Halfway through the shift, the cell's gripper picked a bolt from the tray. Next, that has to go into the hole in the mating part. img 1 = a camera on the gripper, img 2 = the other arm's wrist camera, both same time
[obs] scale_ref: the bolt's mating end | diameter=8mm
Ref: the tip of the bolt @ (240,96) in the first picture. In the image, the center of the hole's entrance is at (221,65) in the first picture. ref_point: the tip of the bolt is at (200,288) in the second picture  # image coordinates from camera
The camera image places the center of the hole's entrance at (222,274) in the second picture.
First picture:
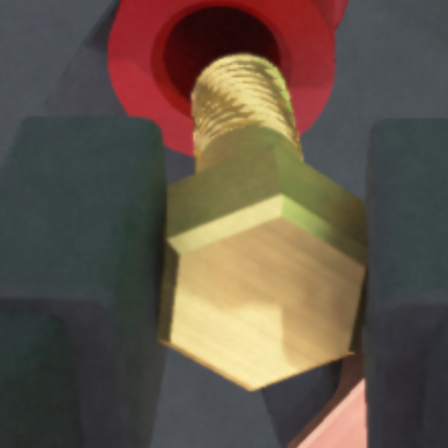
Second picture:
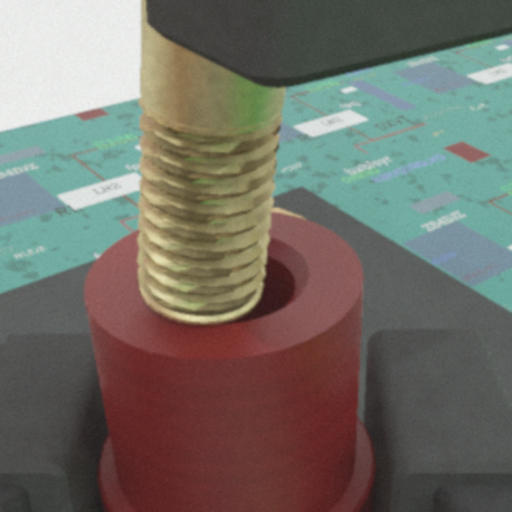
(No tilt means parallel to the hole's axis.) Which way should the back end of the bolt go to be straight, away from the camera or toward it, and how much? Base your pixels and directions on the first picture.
Away from the camera, 5 degrees.
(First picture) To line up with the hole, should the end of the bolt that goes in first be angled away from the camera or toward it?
toward
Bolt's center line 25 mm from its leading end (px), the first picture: (262,268)
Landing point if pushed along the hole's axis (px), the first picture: (240,92)
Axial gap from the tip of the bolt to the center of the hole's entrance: 0.7 mm
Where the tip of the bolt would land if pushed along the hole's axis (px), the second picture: (201,297)
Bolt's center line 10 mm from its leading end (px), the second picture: (209,145)
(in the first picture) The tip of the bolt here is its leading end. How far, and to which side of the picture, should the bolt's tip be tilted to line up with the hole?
6° to the right
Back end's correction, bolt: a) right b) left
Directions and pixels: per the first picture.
b
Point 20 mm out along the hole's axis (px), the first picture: (197,208)
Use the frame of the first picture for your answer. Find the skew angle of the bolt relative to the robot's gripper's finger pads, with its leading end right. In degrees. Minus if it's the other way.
-7
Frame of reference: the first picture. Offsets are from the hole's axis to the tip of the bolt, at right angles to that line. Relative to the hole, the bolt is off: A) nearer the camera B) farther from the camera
B
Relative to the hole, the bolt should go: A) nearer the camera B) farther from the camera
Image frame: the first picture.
A
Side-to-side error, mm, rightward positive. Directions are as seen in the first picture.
1.9 mm
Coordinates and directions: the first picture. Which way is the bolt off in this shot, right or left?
It's off to the right.
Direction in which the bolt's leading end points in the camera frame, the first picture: [-0.07, -0.49, 0.87]
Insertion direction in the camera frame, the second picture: [0.06, 0.80, 0.59]
